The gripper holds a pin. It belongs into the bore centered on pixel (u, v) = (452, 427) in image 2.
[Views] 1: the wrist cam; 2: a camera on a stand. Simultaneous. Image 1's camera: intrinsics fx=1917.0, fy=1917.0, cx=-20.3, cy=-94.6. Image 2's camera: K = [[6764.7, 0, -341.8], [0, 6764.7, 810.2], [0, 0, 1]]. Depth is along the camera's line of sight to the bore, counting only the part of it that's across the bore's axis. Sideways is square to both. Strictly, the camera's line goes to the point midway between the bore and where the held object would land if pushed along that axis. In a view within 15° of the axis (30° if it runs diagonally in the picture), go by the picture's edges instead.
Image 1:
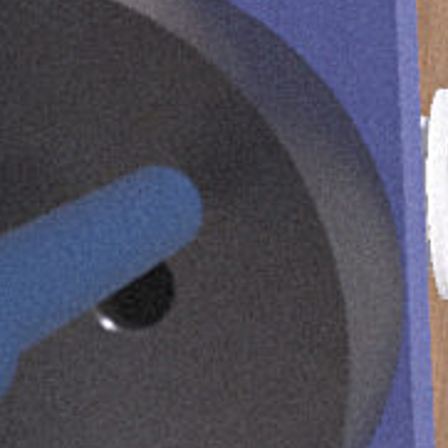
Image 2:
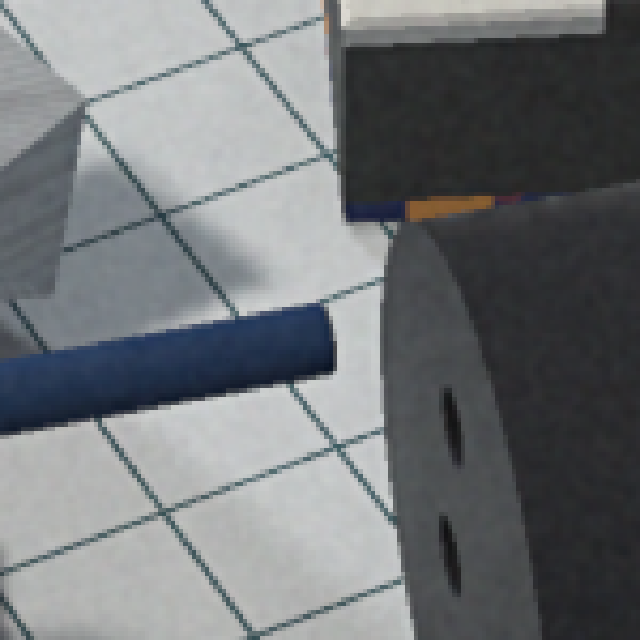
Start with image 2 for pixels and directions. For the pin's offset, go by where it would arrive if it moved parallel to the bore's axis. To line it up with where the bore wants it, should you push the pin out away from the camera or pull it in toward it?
Pull in
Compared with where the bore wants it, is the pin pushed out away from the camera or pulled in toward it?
Pushed out
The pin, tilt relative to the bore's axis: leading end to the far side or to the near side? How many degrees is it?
0°
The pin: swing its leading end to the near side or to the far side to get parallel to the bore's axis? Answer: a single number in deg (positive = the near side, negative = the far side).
0
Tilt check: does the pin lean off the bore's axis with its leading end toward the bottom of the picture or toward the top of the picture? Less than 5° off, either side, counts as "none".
none
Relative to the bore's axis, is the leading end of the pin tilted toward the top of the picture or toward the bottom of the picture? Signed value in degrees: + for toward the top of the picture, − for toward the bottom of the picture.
1
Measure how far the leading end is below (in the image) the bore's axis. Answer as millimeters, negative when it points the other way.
-8
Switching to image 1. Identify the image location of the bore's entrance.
(130, 287)
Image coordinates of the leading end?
(161, 208)
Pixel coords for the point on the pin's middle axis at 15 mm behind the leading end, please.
(84, 251)
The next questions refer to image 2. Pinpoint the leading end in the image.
(329, 337)
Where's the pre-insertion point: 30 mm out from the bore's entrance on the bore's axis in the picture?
(33, 499)
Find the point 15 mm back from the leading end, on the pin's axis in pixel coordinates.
(120, 376)
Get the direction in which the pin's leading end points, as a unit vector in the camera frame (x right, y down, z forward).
[0.98, -0.19, 0.06]
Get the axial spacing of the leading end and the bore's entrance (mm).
7 mm
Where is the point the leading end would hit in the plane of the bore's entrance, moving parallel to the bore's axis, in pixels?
(431, 320)
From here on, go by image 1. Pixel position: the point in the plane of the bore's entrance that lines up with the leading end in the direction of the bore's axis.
(191, 191)
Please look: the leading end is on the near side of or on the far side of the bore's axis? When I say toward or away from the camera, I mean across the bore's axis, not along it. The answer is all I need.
near side
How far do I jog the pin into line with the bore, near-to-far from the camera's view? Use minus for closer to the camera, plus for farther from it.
+7 mm
